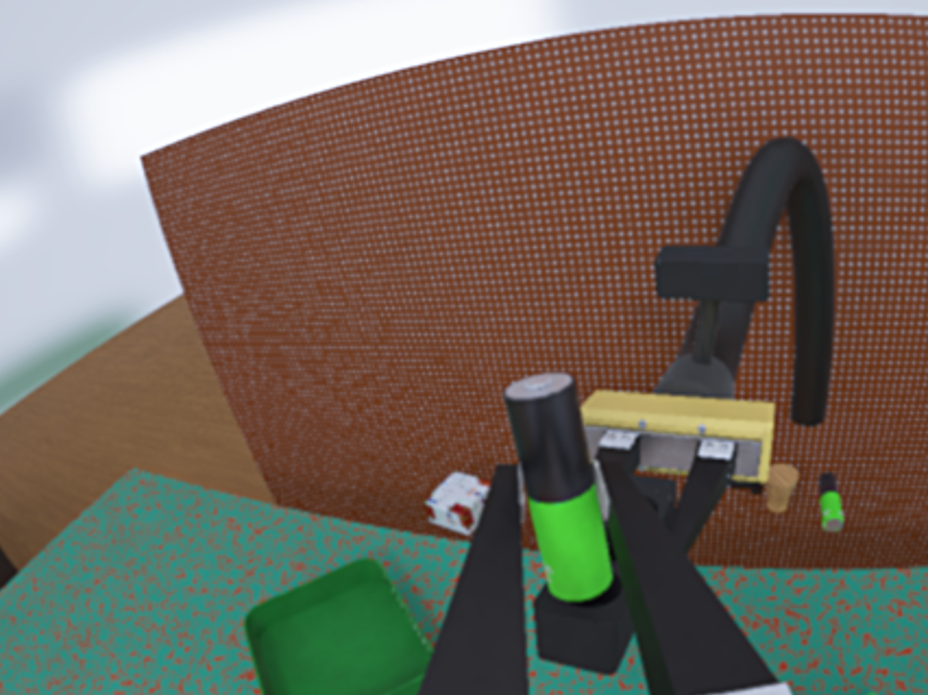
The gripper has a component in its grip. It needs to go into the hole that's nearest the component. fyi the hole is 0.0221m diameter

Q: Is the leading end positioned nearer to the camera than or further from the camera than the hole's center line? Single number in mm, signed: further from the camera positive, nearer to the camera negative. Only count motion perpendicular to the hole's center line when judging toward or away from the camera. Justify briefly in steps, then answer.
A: Leading end at (580,580), hole at (590,586)
Gap along the axis ≈ 8.3 mm
Pushed straight in, it lands at (580,599)
Its miss has a component of 12.2 px nearer to the camera
Scale that way ≈ 1.88 px/mm
Offset = 12.2 / 1.88 = 6.5 mm
=> -6.5
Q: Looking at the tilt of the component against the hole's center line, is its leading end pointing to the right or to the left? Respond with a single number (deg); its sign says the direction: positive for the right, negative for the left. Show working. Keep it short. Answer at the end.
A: Leading end at (580,580)
50 mm back along its center line: (552,448)
If it were straight, that would be at (575,448)
The difference has a component of 23.6 px to the left
At about 3.43 px/mm, that's 23.6 / 3.43 = 6.9 mm
Its tail end leans asin(6.9 / 50) = 8° that way, so its leading end points to the right
=> 8
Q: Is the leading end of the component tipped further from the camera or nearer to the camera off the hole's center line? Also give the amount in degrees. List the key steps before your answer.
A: Leading end at (580,580)
50 mm back along its center line: (552,448)
If it were straight, that would be at (575,448)
The difference has a component of 3.0 px further from the camera
At about 1.57 px/mm, that's 3.0 / 1.57 = 1.9 mm
Its tail end leans asin(1.9 / 50) = 2° that way, so its leading end points nearer to the camera
=> Nearer, 2 degrees
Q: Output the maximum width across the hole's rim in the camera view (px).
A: 64 px
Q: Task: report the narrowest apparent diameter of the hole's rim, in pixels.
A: 40 px
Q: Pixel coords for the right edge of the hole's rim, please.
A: (622,585)
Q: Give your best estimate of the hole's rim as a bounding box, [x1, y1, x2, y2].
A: [558, 567, 622, 607]
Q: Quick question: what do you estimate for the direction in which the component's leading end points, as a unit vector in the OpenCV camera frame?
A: [0.23, 0.95, 0.22]
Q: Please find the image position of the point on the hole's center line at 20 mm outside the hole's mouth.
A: (589,541)
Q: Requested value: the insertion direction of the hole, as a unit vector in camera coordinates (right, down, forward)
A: [0.10, 0.96, 0.27]
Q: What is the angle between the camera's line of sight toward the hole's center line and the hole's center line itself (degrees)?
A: 49 degrees
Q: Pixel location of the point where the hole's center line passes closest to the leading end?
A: (590,568)
